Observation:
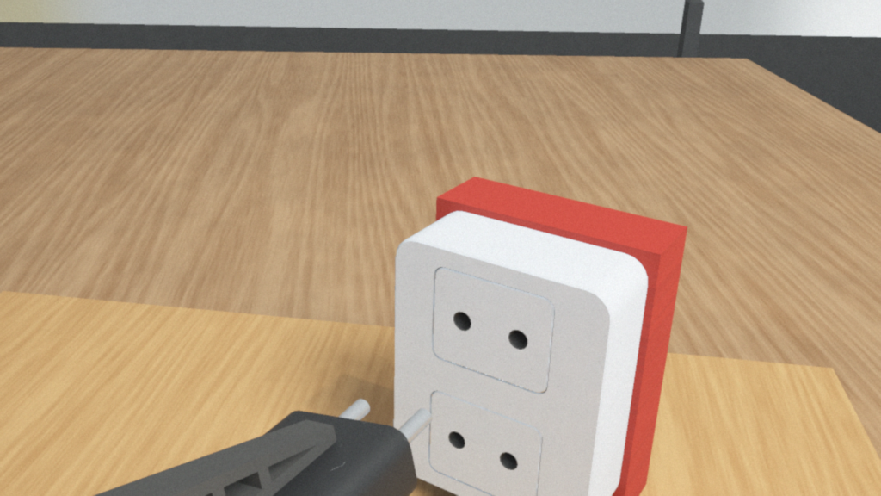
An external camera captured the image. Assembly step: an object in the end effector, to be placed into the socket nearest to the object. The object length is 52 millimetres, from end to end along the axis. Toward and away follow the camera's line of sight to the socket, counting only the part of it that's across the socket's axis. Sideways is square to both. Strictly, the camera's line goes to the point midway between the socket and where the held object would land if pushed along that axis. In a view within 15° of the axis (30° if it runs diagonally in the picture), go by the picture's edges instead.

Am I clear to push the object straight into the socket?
No. Roll the object 12° clockwise, as seen from its back end. Then slide it straight in.
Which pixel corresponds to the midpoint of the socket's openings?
[489, 330]
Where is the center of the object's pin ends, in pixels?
[394, 410]
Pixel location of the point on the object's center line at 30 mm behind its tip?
[322, 476]
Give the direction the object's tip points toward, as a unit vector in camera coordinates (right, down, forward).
[0.50, -0.36, 0.79]
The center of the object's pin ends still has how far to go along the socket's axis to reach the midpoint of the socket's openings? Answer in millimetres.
49.5 mm
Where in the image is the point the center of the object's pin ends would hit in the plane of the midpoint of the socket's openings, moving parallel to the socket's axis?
[488, 329]
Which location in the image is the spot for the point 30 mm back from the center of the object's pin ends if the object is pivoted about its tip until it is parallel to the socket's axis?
[318, 473]
